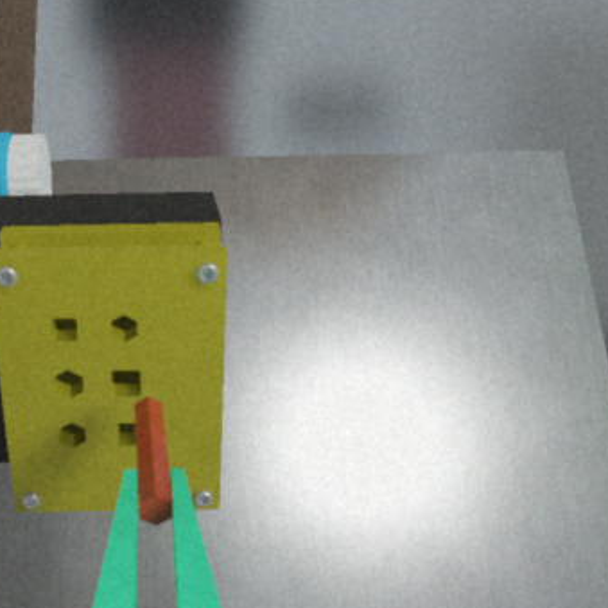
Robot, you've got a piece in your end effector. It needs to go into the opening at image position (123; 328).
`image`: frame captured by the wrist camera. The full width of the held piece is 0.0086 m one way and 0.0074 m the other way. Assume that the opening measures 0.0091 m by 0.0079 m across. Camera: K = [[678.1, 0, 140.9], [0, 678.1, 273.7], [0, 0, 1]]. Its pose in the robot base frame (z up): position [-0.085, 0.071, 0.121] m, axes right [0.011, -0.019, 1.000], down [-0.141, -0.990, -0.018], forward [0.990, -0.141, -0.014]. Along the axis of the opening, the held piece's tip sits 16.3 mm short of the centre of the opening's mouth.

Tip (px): x=148, y=409
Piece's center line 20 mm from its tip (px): x=151, y=455
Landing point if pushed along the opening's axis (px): x=148, y=378
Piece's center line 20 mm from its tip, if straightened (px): x=148, y=455
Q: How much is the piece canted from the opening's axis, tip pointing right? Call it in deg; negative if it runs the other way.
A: -2
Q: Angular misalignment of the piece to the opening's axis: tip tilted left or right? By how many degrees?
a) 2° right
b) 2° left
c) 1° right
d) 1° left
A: b
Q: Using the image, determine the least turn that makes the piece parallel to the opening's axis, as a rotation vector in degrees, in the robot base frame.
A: [1, -2, 0]
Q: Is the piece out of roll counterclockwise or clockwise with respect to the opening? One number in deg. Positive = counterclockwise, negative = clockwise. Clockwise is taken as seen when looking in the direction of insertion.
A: 0
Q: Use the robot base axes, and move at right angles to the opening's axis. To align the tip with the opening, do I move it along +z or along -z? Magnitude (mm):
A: 7 mm -z
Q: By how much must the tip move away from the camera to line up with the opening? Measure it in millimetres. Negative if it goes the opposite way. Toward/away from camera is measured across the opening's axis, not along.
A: -16
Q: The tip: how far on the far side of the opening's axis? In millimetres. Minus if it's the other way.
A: 16
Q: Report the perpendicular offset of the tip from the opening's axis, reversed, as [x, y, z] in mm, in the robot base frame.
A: [-4.3, 16.0, -6.7]
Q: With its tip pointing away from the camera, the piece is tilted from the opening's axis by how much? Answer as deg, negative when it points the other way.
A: 0
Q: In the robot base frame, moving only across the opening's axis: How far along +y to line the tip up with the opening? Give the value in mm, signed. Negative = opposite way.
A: 16
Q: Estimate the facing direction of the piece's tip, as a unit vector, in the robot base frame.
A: [0.97, 0.26, -0.04]
